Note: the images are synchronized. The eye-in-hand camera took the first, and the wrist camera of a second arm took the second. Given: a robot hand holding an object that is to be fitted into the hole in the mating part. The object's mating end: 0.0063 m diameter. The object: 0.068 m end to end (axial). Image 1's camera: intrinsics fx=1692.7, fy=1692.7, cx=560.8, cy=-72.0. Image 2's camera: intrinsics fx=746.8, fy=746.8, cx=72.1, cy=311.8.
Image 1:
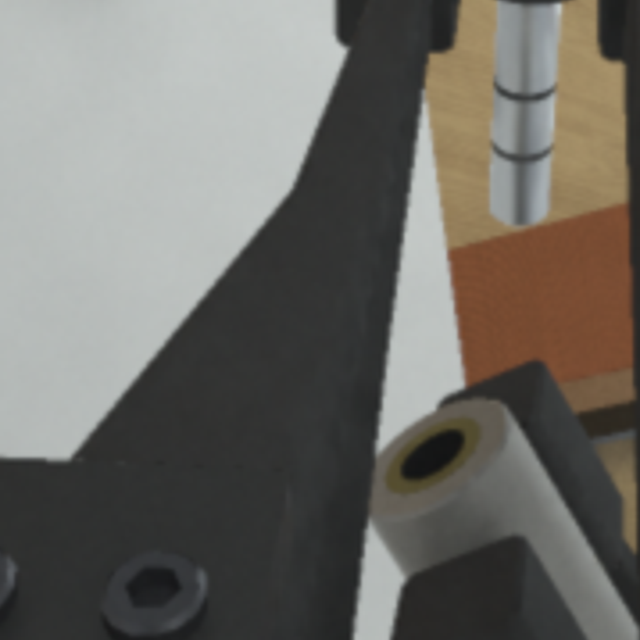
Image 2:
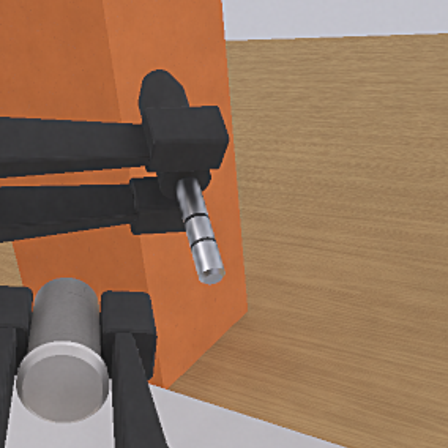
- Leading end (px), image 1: (518, 213)
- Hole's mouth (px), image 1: (433, 455)
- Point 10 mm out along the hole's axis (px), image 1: (379, 366)
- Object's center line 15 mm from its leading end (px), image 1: (524, 97)
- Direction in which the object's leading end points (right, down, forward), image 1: [-0.05, 0.88, 0.47]
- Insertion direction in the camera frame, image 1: [0.45, 0.85, 0.26]
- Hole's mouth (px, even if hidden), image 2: (66, 306)
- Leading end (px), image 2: (213, 279)
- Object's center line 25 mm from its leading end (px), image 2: (189, 197)
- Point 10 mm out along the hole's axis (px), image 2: (67, 287)
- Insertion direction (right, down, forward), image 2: [-0.01, 0.47, -0.88]
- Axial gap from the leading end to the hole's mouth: 3.0 mm
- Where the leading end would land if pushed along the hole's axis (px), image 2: (215, 284)
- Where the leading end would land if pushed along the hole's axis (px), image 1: (531, 236)

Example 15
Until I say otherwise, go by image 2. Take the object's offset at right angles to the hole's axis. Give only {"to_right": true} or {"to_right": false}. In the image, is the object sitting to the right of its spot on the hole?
{"to_right": true}

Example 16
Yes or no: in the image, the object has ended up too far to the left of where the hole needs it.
No

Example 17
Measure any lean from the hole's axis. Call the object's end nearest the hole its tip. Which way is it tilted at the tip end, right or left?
right

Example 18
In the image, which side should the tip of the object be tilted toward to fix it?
Left

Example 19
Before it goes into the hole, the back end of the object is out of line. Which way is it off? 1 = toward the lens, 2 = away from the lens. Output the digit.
1

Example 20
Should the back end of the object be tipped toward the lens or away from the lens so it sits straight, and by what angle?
Away from the lens, 32°
